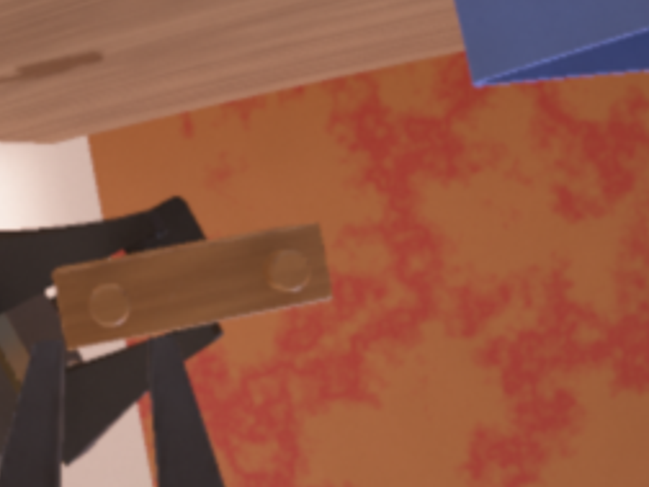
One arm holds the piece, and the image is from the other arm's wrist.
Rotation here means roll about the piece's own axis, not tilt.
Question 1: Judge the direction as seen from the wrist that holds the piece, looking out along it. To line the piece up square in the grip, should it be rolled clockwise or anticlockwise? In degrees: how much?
19° clockwise
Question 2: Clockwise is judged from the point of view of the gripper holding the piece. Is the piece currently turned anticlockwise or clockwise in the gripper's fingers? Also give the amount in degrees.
19° anticlockwise
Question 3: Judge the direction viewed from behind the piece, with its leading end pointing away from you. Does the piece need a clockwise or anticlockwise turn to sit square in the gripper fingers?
clockwise
